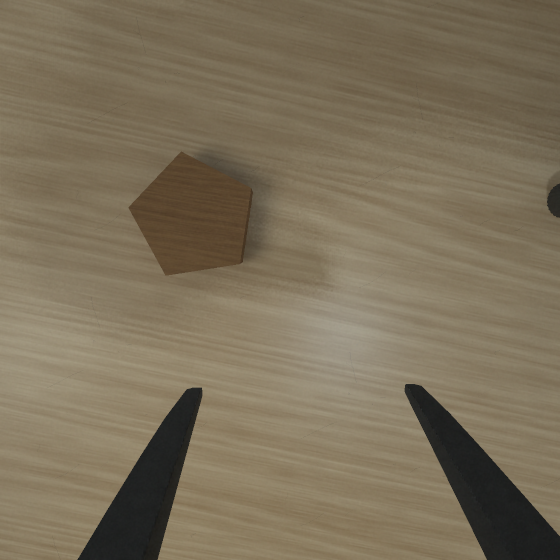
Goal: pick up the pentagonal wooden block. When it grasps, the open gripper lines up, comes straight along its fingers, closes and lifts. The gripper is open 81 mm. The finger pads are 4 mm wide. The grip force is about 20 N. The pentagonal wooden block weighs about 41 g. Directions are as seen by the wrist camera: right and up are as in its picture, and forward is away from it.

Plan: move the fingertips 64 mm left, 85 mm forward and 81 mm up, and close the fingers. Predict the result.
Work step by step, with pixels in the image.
Open fingertips: [133, 223] and [258, 222]
Their height above the table: 8 mm
Way in: clear.
The fingers overlap it by 10 mm from their tips.
Width at the pads: 68 mm
Once gripped, the pads press on it about 20° from head-on.
Weight: about 41 g
Center of mass: [196, 219]
The pads can hold that.
Answer: It's held firmly, and lifts cleanly.

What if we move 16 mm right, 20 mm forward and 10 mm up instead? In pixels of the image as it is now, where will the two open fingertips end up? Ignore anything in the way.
[246, 355] and [423, 353]

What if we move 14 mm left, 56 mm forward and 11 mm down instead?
[200, 378] and [343, 376]

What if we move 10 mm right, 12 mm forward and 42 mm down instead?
[232, 478] and [418, 475]

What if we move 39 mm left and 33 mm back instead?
[47, 427] and [317, 423]
